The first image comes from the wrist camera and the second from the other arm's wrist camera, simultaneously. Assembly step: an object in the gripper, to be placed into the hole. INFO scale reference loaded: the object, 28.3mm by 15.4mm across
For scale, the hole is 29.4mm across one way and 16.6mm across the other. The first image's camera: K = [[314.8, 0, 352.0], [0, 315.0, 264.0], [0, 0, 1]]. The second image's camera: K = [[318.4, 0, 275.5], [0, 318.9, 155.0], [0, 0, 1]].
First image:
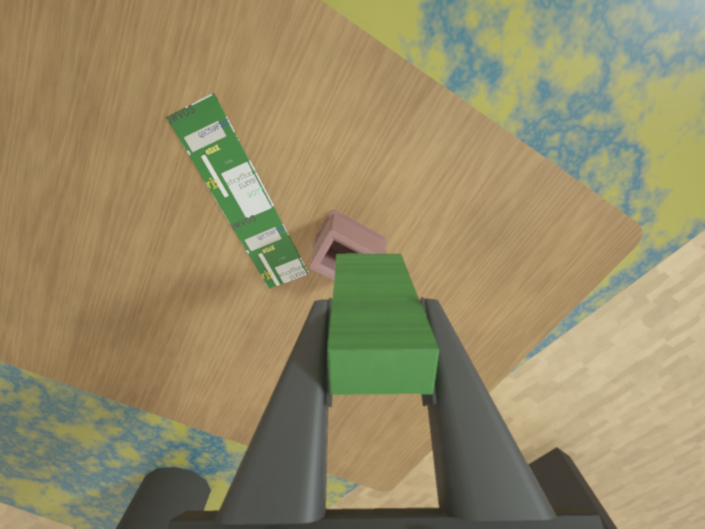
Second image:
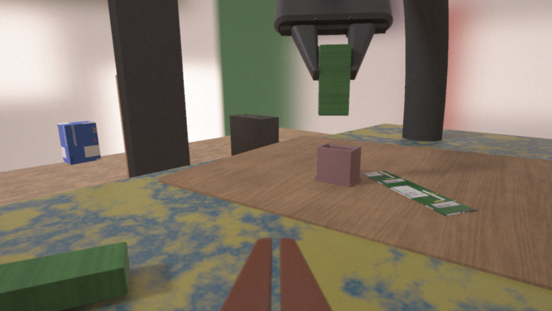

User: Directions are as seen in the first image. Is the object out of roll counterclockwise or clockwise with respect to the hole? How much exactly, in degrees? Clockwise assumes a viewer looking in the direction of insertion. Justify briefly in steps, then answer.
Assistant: Across its tip, its midline runs from (338, 269) to (398, 268)
Matched to the hole, that would run from (342, 255) to (393, 282)
So it's rolled about 30° counterclockwise
Final answer: 30° counterclockwise

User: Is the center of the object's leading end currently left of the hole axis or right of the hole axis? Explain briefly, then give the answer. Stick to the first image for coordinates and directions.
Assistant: Tip at (368, 268), hole at (349, 265)
Gap along the axis ≈ 34.5 mm
Pushed straight in, it lands at (364, 241)
Its miss has a component of 16.7 px right
Scale that way ≈ 1.8 px/mm
Offset = 16.7 / 1.8 = 9.3 mm
Final answer: Right

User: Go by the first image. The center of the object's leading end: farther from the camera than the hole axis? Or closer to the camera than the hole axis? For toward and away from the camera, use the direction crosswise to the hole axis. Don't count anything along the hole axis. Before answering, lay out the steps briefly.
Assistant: The first image: tip at (368, 268), hole at (349, 265)
The second image: tip at (332, 114), hole at (339, 146)
Let g be the gap along the axis, d the offset away from the first image's camera, and s the offset to the right in the first image
s ≈ 9.3 mm
In the first image it looks 1.7 mm out along the axis: 0.42 g + 0.91 d - 0.06 s = 1.7
In the second image it looks 30.8 mm out along the axis: 0.98 g + 0.2 d - 0.03 s = 30.8
Solving: g = 34.5 mm, d = -13.4 mm
Final answer: Closer
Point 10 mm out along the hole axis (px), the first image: (349, 272)
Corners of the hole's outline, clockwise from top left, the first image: (333, 241), (379, 265), (364, 287), (319, 265)
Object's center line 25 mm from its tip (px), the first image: (372, 297)
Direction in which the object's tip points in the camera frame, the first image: [-0.01, -0.42, 0.91]
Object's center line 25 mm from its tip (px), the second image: (333, 88)
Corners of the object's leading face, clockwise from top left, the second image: (318, 114), (346, 114), (347, 115), (319, 115)
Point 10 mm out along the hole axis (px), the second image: (339, 137)
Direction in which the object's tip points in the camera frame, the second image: [0.01, 0.97, 0.23]
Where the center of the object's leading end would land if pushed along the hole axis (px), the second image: (331, 149)
